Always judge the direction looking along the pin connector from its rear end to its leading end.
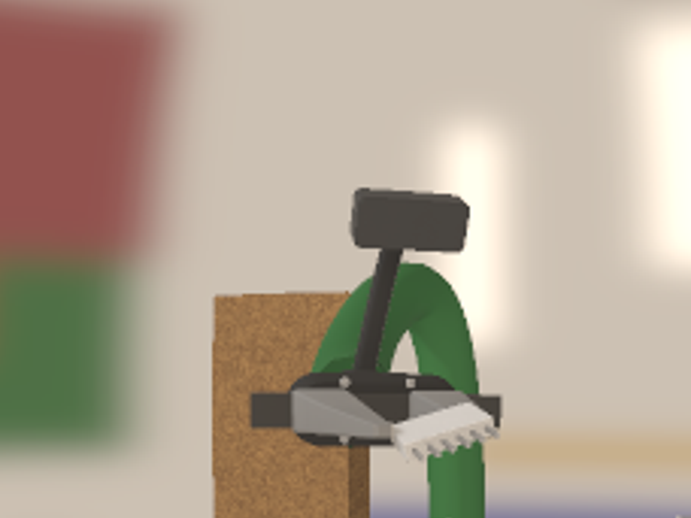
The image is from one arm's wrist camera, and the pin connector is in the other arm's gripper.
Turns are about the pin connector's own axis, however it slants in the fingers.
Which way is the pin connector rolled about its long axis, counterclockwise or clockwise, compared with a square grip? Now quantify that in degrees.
17 deg clockwise

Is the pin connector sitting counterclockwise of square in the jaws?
No
